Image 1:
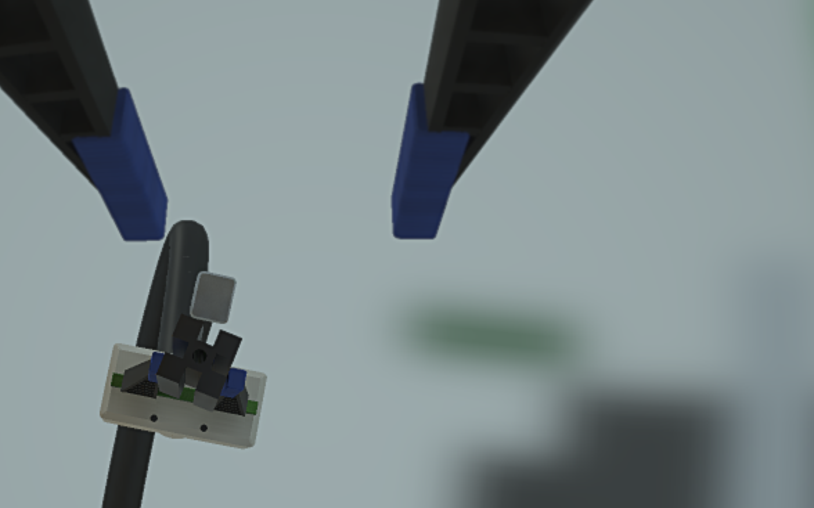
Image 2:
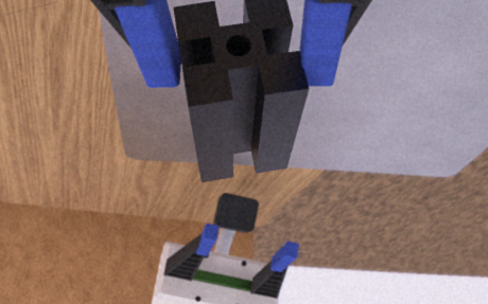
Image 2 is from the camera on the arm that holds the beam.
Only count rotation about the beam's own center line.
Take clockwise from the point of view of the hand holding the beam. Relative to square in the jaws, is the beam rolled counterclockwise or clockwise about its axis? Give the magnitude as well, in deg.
counterclockwise, 11°

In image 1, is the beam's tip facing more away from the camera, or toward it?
toward
